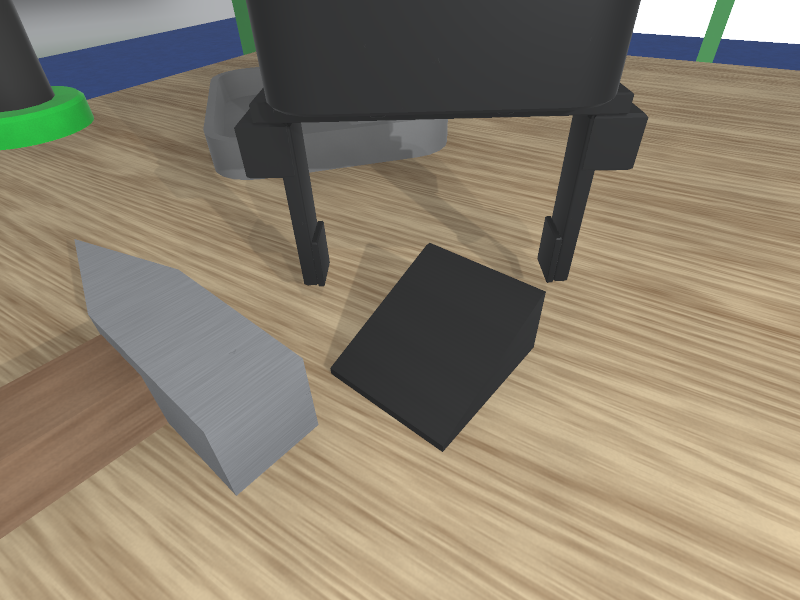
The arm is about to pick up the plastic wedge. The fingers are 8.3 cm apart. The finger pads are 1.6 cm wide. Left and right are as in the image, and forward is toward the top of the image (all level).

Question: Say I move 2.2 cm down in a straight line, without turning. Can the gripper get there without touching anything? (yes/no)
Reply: no
